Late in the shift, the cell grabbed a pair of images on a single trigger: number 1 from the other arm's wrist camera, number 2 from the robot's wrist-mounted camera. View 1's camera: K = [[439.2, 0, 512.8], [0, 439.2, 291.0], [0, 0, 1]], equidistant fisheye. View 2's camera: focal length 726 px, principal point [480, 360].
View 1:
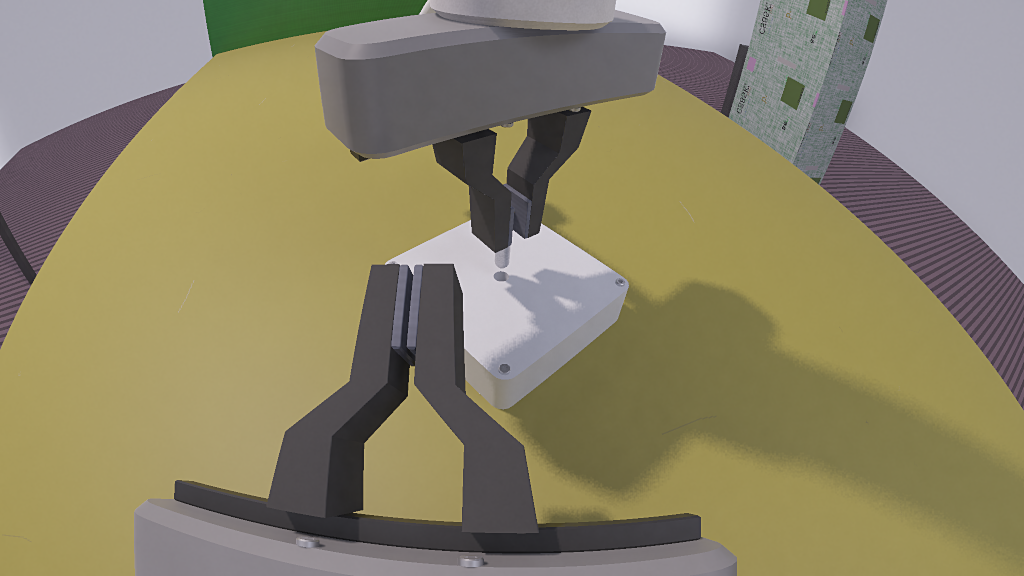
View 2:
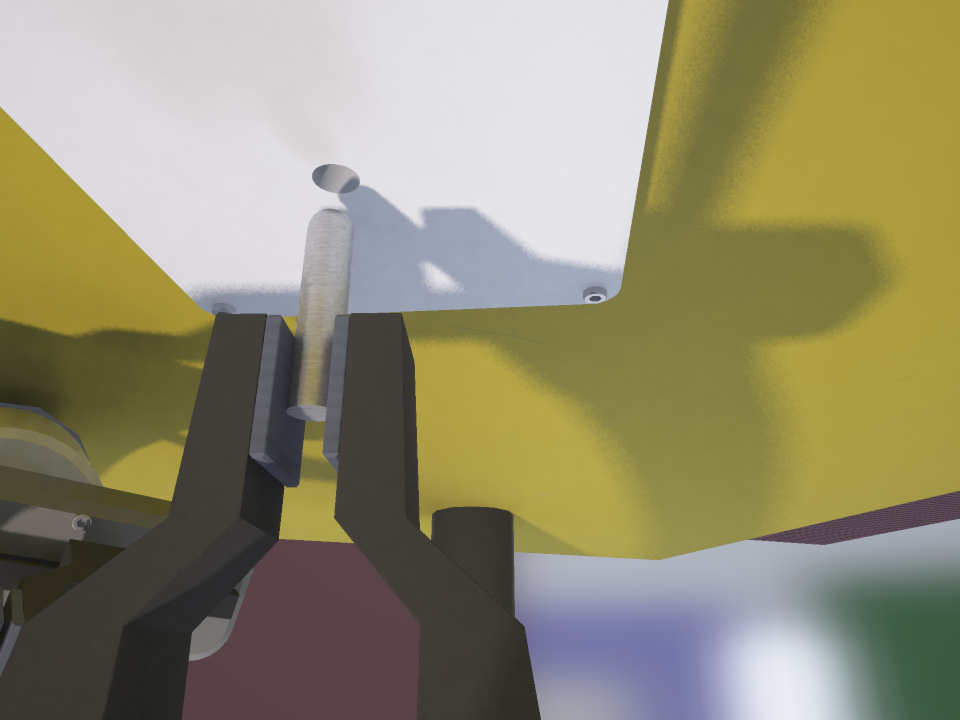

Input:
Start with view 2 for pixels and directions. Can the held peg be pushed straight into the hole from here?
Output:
Yes. It's lined up and straight, so push it straight in.
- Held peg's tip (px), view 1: [501, 266]
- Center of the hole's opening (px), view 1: [501, 276]
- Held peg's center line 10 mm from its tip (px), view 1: [502, 251]
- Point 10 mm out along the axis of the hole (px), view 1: [502, 261]
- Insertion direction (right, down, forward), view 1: [-0.06, 0.71, 0.70]
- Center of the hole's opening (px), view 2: [336, 179]
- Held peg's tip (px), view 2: [332, 212]
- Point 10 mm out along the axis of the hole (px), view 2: [331, 229]
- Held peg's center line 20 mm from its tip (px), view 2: [321, 321]
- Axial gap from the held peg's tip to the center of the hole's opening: 6.9 mm
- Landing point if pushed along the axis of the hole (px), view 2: [336, 178]
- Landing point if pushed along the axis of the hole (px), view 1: [501, 276]
